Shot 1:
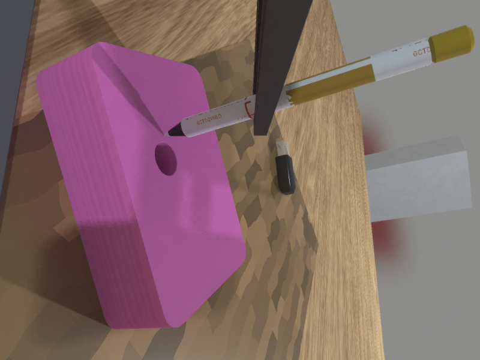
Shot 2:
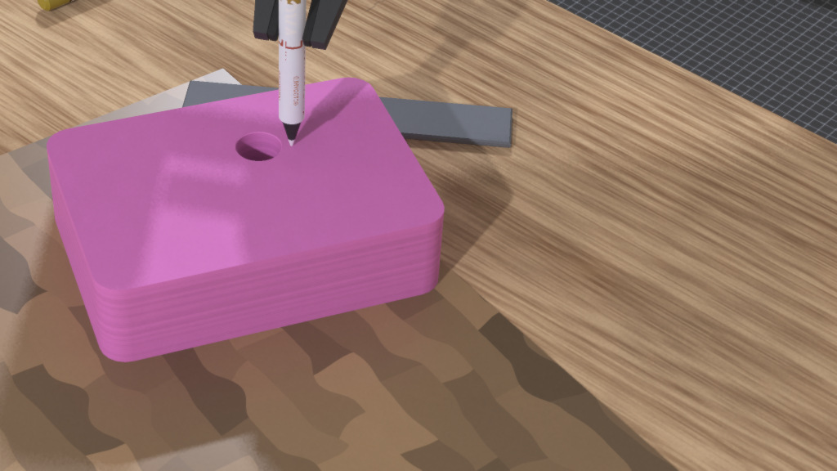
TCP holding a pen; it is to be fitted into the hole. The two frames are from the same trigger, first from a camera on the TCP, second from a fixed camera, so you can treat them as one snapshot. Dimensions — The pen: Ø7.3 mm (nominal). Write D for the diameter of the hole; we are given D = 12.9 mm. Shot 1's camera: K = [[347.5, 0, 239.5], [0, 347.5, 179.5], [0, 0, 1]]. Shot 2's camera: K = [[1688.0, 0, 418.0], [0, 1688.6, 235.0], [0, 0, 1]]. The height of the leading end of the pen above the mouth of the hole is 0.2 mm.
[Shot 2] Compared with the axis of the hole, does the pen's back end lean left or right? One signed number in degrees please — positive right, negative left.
0

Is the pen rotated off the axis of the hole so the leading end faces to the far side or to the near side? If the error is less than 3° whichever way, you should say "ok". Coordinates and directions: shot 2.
ok
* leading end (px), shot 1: x=164, y=135
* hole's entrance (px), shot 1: x=166, y=158
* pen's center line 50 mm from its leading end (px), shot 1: x=289, y=95
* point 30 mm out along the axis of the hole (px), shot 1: x=237, y=138
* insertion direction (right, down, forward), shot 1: [-0.89, 0.20, 0.41]
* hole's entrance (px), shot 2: x=258, y=146
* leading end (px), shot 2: x=291, y=145
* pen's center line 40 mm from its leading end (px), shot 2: x=292, y=28
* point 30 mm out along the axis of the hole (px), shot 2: x=257, y=59
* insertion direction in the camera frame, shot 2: [-0.05, 0.75, 0.66]
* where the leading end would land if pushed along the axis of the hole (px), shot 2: x=291, y=145
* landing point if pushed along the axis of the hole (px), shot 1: x=164, y=135
